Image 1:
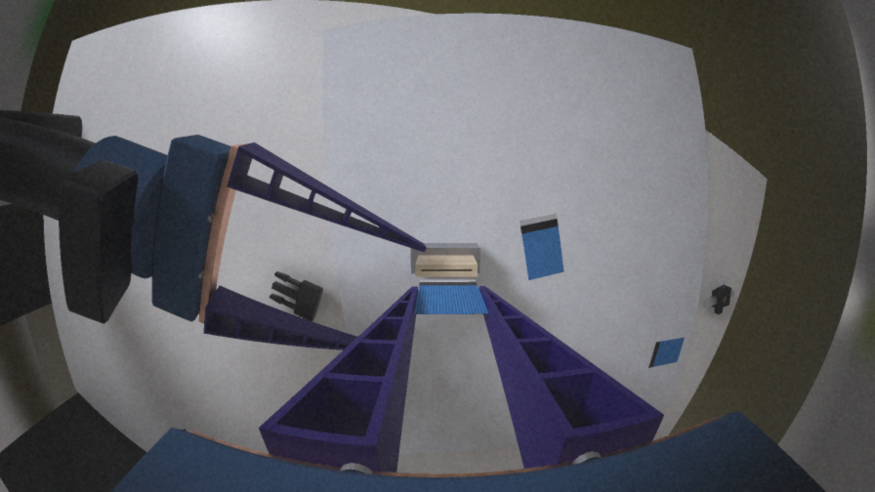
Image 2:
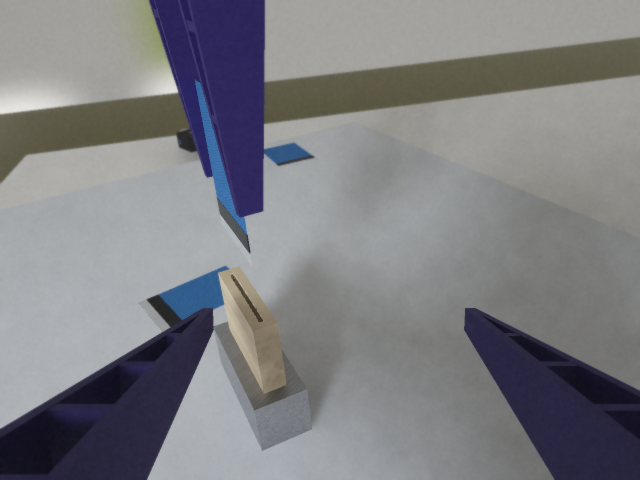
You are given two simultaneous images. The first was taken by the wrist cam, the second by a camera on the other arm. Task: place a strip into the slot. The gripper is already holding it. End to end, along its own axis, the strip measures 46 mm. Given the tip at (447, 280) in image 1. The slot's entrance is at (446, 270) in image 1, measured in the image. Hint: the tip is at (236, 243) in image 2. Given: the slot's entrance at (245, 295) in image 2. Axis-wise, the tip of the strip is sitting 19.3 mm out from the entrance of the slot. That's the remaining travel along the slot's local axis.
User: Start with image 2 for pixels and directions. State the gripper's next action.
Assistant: It's lined up and straight, so slide it straight in.
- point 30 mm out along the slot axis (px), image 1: (448, 286)
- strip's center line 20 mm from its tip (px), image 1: (449, 292)
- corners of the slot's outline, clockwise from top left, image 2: (229, 274), (233, 273), (263, 320), (259, 321)
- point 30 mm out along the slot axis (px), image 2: (230, 212)
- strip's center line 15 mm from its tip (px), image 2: (228, 198)
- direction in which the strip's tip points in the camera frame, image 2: [0.08, 0.87, 0.49]
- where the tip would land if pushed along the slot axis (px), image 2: (245, 295)
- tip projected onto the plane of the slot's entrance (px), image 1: (446, 270)
